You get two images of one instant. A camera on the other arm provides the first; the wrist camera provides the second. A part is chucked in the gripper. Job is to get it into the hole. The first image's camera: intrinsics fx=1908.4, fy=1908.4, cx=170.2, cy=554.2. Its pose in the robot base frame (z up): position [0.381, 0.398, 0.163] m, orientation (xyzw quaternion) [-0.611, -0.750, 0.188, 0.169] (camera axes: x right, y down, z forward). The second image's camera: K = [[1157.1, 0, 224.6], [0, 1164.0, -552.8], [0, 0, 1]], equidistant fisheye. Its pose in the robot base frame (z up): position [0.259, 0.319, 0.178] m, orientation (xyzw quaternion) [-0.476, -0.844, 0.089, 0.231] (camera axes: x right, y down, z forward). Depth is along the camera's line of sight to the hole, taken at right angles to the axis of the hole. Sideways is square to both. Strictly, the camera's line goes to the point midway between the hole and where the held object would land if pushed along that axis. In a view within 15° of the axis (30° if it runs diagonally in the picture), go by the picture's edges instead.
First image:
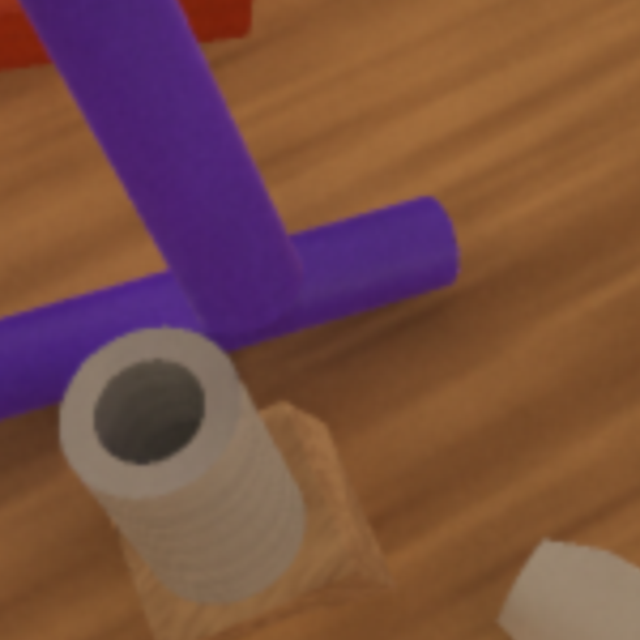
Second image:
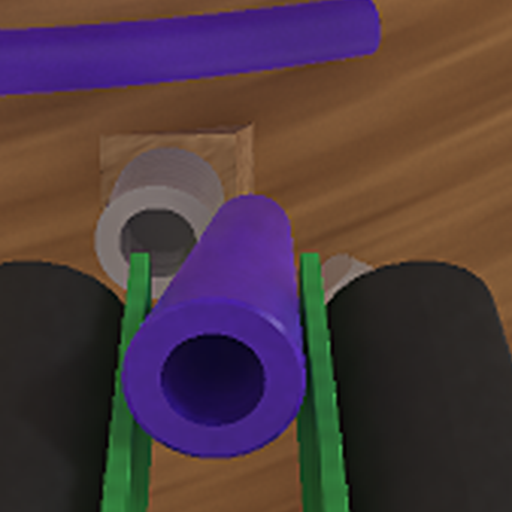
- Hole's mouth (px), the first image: (149, 411)
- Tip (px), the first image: (246, 286)
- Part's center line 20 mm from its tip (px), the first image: (168, 135)
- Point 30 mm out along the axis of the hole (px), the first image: (40, 243)
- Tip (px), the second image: (250, 231)
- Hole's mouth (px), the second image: (157, 243)
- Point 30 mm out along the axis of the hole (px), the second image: (140, 311)
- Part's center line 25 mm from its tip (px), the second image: (245, 251)
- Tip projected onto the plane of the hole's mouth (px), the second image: (250, 218)
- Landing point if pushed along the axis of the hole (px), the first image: (264, 323)

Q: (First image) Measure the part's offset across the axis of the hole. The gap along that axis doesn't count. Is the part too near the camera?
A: No

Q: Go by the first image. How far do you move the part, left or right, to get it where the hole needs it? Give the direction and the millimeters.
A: 14 mm left

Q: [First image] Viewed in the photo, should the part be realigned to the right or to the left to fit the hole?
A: Left

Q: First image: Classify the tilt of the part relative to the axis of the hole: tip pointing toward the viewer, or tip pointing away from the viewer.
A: Toward

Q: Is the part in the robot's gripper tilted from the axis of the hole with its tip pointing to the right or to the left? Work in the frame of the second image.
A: Right

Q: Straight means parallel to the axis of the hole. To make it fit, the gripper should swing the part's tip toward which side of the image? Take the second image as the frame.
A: Left

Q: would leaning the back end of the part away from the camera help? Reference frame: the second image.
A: yes

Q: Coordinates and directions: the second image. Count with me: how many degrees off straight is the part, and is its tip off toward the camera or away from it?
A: 10 degrees, away from the camera.

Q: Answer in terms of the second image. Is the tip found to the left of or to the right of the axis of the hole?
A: Right

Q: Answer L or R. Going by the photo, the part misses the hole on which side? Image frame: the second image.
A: R
